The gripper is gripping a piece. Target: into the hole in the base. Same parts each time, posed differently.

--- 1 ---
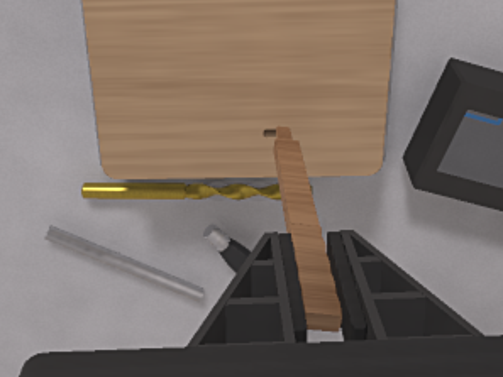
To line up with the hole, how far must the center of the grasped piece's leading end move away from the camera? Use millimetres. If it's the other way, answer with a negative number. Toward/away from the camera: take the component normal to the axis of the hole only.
+1.0

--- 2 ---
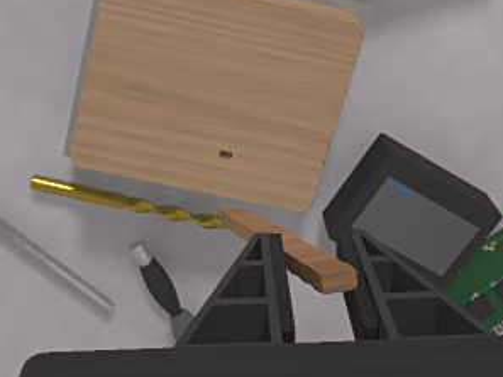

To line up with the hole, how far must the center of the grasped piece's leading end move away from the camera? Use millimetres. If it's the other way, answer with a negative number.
-1.2

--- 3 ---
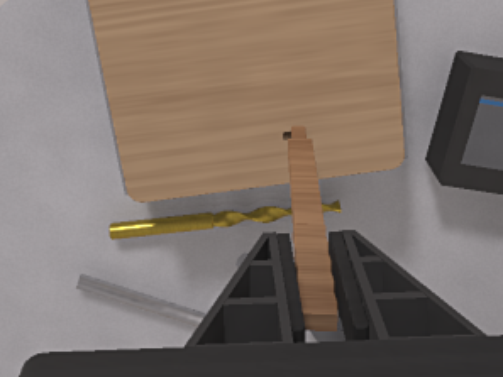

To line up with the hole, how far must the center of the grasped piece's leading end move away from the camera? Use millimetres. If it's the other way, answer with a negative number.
+2.0

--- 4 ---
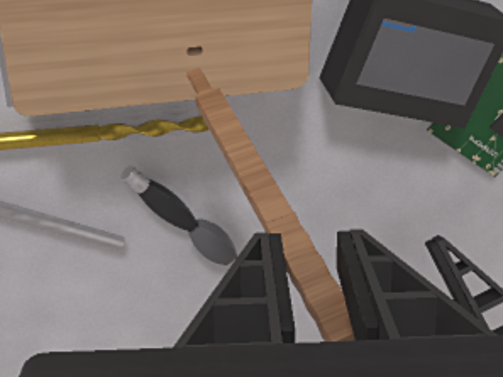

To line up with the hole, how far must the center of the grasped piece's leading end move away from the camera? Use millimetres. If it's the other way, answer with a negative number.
-1.9

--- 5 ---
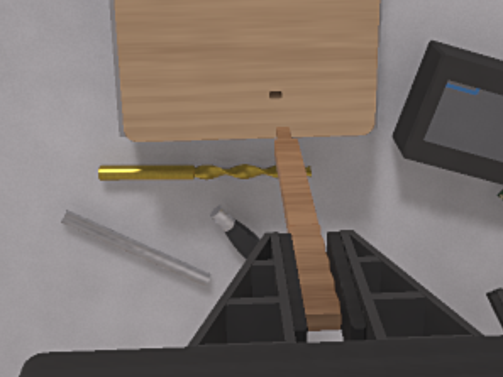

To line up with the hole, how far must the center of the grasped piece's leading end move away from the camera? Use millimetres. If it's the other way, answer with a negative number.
0.0
